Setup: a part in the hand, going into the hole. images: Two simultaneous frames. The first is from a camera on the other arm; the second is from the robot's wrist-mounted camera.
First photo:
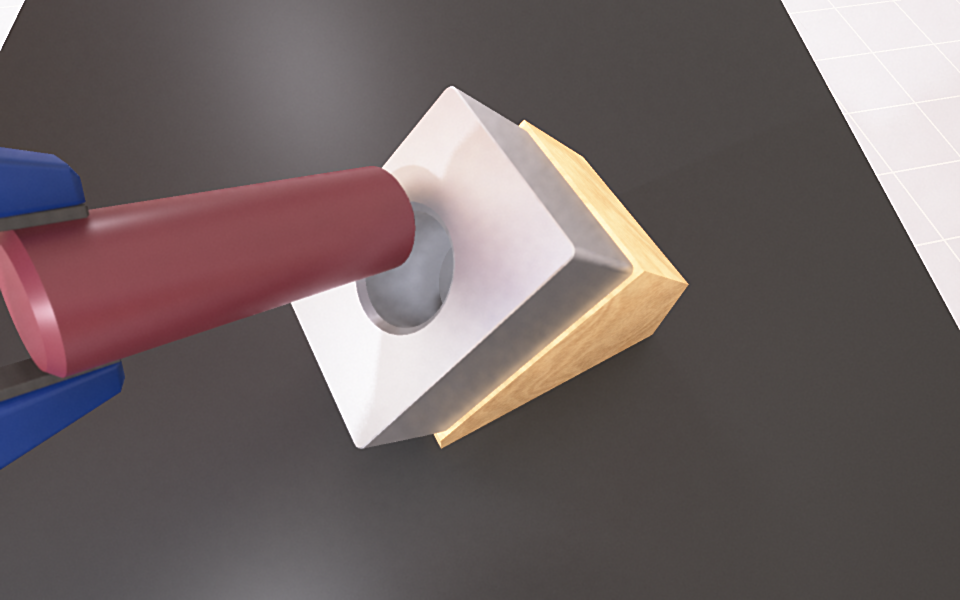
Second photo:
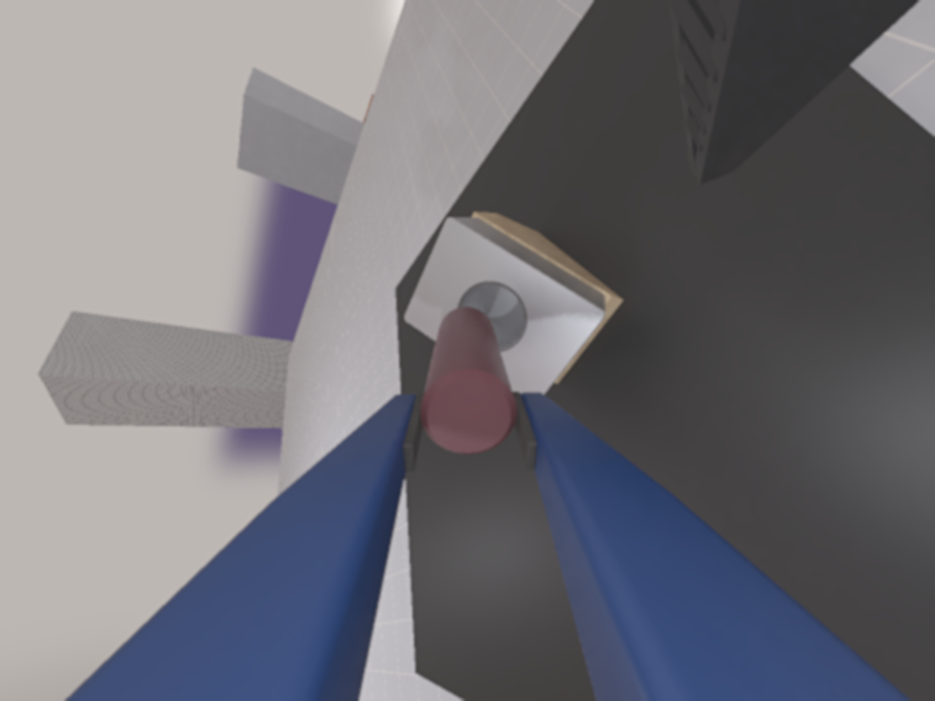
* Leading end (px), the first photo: [385, 217]
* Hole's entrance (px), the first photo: [401, 268]
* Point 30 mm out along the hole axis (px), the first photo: [309, 253]
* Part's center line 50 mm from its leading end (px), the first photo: [195, 263]
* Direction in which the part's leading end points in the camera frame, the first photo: [0.65, -0.29, 0.71]
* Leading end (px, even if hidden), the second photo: [466, 332]
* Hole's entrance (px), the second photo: [490, 318]
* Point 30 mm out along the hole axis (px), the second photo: [468, 336]
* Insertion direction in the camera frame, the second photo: [0.36, -0.33, 0.87]
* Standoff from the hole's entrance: 4.5 mm
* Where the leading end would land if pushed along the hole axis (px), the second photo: [469, 330]
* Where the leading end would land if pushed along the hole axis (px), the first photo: [396, 220]
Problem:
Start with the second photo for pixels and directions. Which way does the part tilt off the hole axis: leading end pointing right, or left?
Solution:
Left
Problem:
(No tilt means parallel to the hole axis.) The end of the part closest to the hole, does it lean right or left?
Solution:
It leans left.
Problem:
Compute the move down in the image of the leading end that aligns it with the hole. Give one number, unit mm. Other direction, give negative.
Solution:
-7.5
